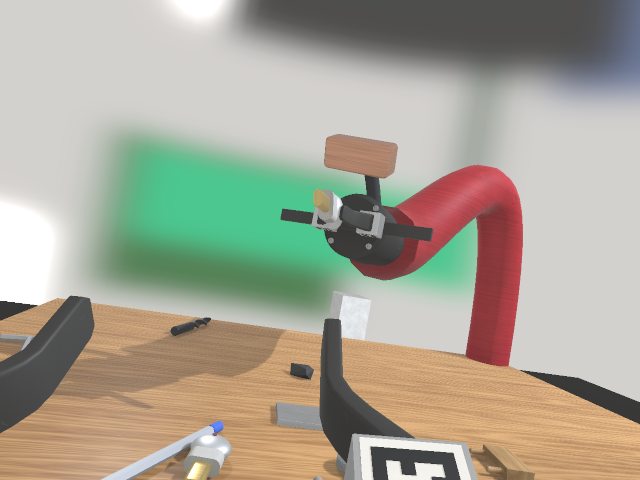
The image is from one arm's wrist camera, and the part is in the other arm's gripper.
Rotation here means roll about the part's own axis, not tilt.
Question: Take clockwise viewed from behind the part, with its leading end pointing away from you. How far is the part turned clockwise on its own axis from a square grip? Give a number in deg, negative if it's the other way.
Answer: 10
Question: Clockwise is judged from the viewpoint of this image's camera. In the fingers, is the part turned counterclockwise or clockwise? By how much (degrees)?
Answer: 10° counterclockwise
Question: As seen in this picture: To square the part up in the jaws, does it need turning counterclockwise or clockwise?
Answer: Clockwise
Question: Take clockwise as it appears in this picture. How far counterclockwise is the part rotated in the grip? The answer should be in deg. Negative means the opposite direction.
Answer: 10
